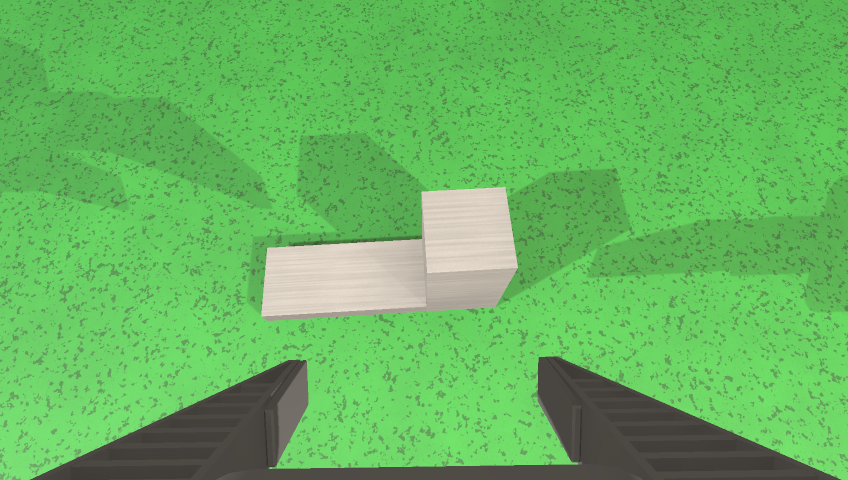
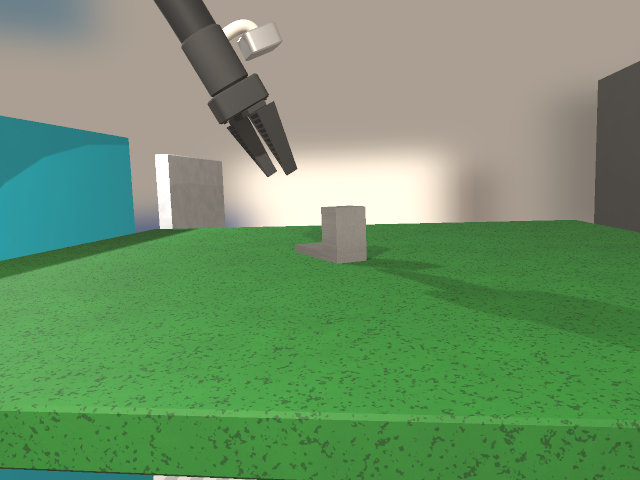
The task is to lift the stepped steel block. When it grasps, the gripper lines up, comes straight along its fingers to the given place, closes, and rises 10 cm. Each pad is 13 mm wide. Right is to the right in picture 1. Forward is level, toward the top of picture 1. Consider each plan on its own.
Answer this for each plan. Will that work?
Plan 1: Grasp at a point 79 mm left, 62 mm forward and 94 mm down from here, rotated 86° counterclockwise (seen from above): No
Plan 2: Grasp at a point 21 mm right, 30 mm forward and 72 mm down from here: No
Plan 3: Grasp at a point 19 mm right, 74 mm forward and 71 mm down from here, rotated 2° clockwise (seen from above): Yes
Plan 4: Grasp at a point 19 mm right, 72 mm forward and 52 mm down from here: Yes
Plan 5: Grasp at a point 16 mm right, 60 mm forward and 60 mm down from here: Yes
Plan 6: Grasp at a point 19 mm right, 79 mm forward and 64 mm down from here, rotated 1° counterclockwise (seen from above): Yes
